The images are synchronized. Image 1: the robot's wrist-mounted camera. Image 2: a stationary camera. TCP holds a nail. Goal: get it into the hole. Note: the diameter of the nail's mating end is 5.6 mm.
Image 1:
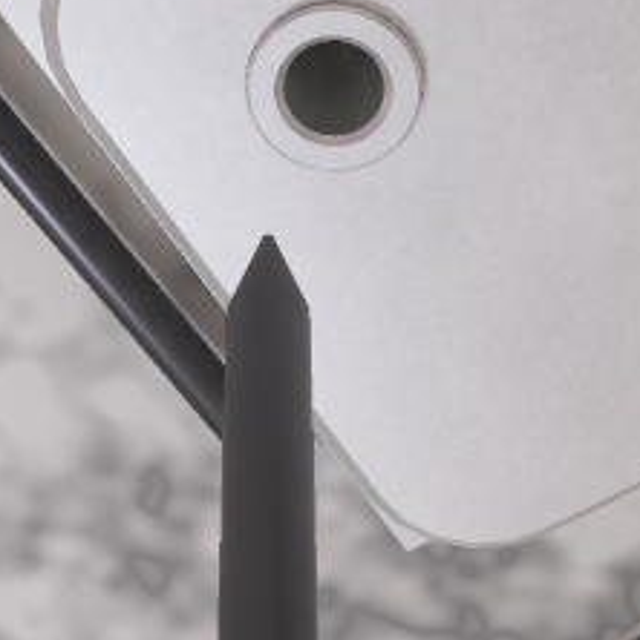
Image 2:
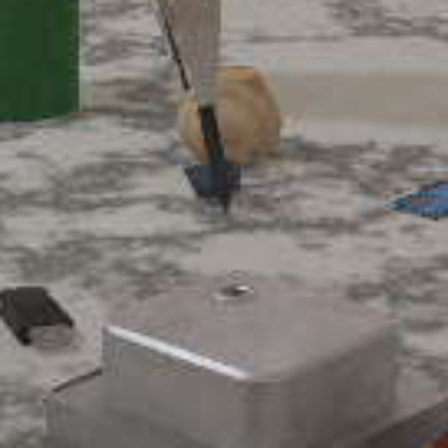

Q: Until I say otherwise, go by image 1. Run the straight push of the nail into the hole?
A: Not yet. Swing the nail's rear end 5° left and 12° towards the camera, pivoting on its tip. Shift the nail 3.4 mm right and 2.0 mm towards the camera. Then push it straight in.
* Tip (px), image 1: (268,238)
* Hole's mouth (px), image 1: (333,91)
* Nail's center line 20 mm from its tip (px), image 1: (268,435)
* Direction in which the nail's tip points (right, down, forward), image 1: [0.00, -0.65, 0.76]
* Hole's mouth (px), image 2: (234,290)
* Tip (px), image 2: (227,214)
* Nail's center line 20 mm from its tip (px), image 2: (215,157)
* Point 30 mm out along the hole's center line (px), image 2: (235,200)
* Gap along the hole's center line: 24.3 mm
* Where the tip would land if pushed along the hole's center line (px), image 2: (226,287)
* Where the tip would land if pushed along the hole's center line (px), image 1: (288,109)
